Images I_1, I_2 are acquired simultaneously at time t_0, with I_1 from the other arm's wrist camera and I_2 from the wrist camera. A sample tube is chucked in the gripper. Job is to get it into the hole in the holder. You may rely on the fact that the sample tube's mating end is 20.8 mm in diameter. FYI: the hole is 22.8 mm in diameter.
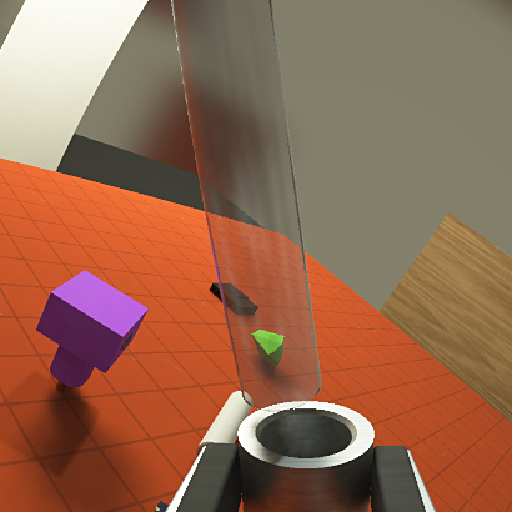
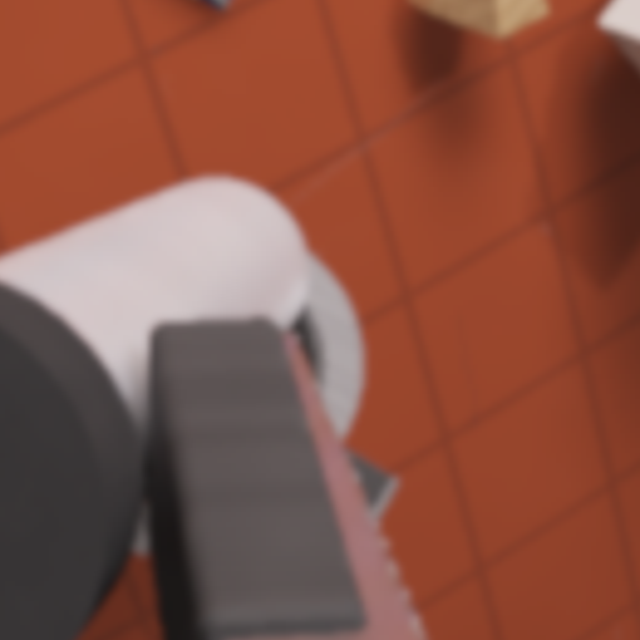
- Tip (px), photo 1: (282, 390)
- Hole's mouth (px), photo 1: (306, 431)
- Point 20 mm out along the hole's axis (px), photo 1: (306, 355)
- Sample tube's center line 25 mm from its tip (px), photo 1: (267, 302)
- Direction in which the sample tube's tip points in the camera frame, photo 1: [0.12, 0.89, 0.43]
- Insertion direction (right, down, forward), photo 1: [-0.01, 0.95, 0.31]
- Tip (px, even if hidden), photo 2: (216, 271)
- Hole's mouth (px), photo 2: (217, 367)
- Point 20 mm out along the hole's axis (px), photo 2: (224, 386)
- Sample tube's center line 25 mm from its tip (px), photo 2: (180, 297)
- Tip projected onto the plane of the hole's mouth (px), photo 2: (213, 268)
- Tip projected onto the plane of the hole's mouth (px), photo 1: (282, 412)
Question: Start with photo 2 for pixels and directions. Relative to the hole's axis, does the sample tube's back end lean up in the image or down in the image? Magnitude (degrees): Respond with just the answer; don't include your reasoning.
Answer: 3 degrees down
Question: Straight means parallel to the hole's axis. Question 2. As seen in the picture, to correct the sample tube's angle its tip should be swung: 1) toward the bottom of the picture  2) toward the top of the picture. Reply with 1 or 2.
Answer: 1
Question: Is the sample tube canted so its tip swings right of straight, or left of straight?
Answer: Right
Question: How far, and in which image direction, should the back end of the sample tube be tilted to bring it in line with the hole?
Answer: 10° to the right
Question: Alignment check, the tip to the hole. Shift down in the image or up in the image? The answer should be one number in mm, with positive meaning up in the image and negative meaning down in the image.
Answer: -11.5
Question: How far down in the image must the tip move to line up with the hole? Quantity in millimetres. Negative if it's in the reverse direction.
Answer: +11.5
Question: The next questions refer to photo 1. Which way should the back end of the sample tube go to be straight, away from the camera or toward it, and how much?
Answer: Away from the camera, 8 degrees.
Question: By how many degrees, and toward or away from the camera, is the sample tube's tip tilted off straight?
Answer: 8 degrees, away from the camera.
